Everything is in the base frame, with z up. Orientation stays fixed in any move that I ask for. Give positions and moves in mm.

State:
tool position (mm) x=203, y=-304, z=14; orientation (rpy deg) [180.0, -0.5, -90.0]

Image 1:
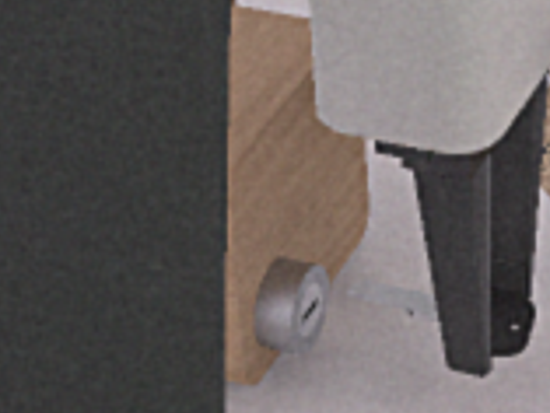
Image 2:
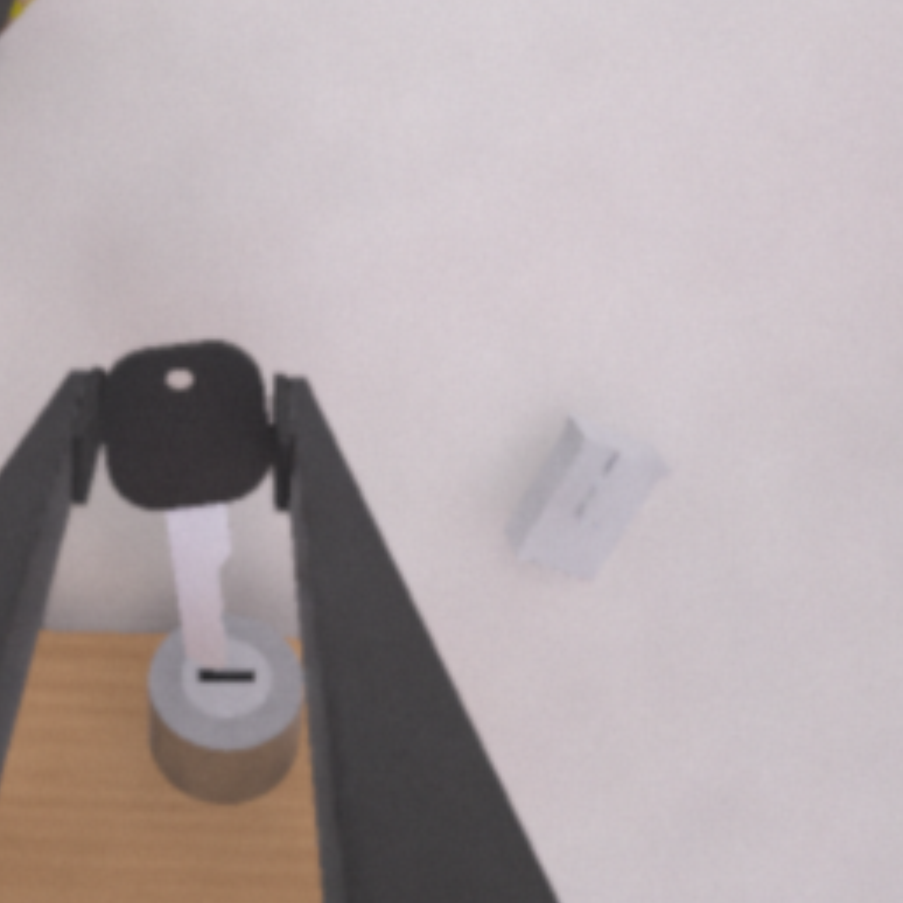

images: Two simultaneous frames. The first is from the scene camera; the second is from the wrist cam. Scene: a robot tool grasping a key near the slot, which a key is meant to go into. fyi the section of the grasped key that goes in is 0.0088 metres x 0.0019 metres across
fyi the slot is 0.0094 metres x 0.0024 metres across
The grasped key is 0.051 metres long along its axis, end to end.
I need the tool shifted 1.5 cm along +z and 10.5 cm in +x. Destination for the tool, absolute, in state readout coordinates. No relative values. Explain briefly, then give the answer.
Now at x=203, y=-304, z=14
Move by x=105, y=0, z=15
x: 203 + 105 = 308
y: -304 + 0 = -304
z: 14 + 15 = 29
Answer: x=308, y=-304, z=29
